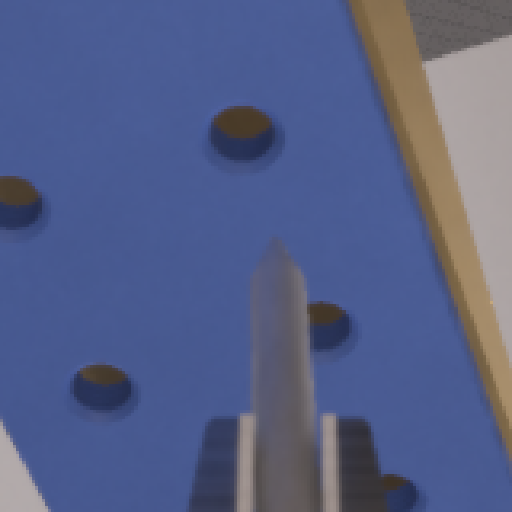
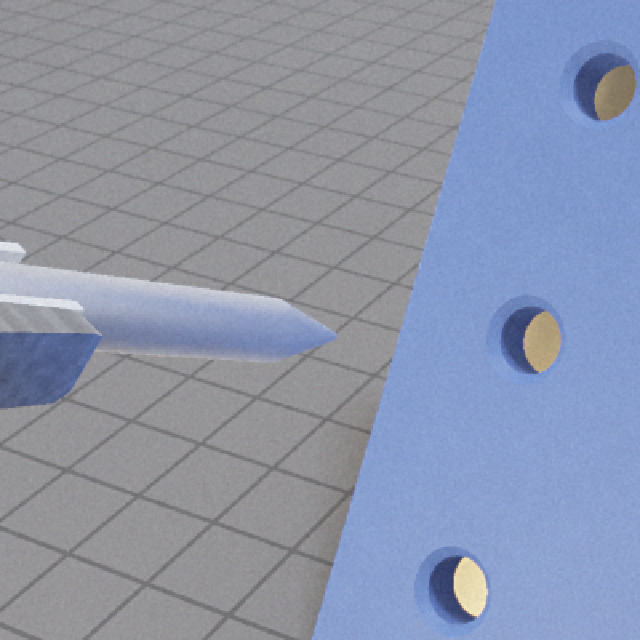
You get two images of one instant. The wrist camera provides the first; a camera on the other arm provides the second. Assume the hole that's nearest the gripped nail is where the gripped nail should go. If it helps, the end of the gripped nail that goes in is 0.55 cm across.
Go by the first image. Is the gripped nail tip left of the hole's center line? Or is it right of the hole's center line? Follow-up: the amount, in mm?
right, 3.6 mm

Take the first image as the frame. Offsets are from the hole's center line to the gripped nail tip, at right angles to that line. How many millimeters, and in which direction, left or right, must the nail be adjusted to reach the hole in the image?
3.6 mm, left

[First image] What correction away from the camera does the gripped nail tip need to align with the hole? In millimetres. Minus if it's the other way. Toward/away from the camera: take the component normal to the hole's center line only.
3.7

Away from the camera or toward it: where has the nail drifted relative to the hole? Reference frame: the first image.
Toward it

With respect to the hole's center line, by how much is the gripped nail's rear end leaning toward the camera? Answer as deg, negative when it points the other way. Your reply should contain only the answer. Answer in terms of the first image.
0

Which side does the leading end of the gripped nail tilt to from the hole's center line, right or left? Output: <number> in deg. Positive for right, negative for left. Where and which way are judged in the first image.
-1

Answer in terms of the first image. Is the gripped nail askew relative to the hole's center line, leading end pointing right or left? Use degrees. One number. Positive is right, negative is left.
-1
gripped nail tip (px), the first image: [275, 239]
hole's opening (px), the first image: [242, 138]
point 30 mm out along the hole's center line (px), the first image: [238, 290]
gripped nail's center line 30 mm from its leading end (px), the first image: [284, 431]
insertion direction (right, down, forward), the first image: [-0.01, -0.52, 0.85]
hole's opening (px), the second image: [525, 339]
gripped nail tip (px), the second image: [333, 336]
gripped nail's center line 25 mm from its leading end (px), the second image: [112, 314]
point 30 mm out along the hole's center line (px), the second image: [356, 323]
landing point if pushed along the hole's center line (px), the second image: [483, 348]
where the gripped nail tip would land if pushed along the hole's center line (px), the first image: [274, 109]

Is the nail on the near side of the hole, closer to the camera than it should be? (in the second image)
No

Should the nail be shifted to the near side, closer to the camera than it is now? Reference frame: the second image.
Yes
